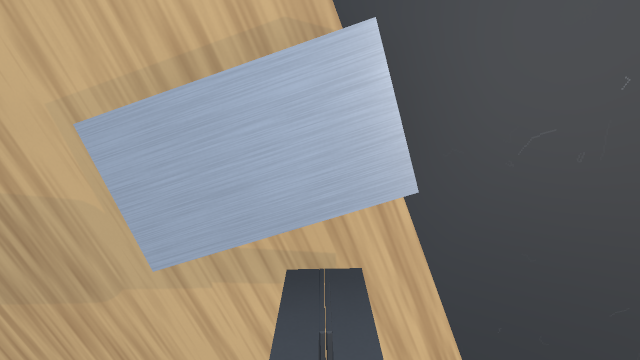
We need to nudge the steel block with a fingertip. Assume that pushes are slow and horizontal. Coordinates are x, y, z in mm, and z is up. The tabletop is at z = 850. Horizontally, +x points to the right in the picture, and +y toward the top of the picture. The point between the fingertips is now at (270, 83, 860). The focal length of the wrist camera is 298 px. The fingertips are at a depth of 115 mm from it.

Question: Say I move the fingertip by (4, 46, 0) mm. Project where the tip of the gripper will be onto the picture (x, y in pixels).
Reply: (335, 166)

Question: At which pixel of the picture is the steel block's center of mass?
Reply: (260, 151)

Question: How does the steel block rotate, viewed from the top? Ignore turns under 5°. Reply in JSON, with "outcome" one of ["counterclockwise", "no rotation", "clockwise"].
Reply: {"outcome": "counterclockwise"}

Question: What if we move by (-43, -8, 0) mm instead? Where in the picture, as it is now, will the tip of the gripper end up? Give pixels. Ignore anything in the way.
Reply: (215, 301)
